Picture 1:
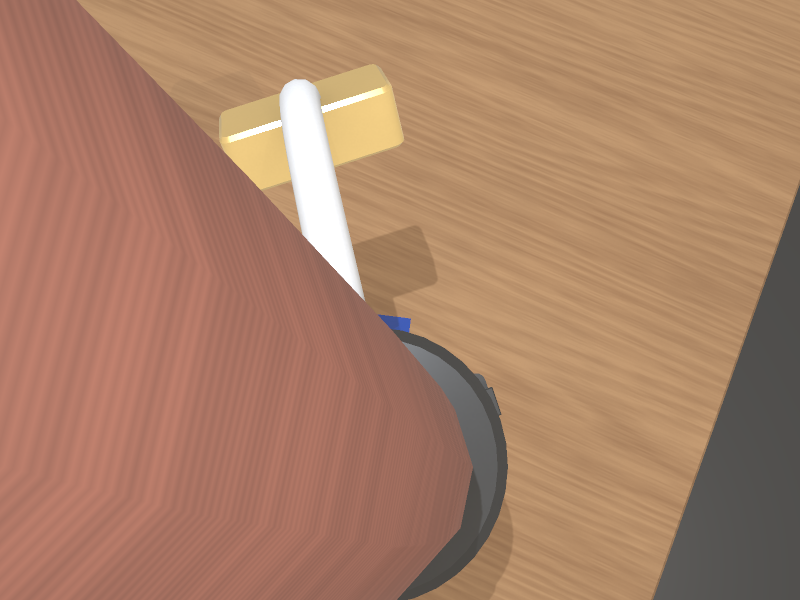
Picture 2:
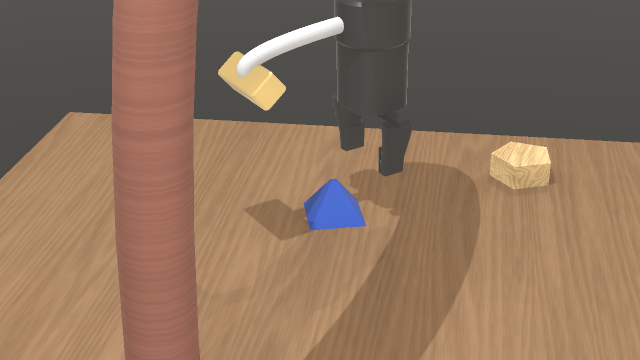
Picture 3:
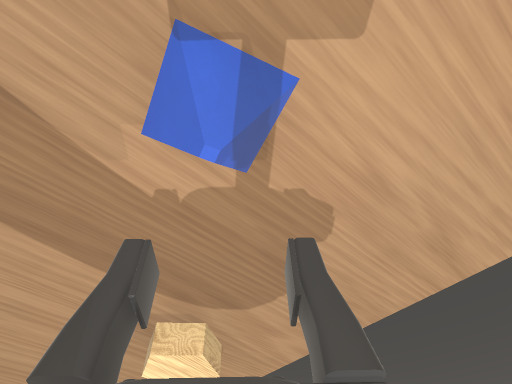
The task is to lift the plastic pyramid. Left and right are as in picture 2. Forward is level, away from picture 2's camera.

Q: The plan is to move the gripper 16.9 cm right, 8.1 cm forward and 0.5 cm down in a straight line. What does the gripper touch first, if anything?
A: Nothing
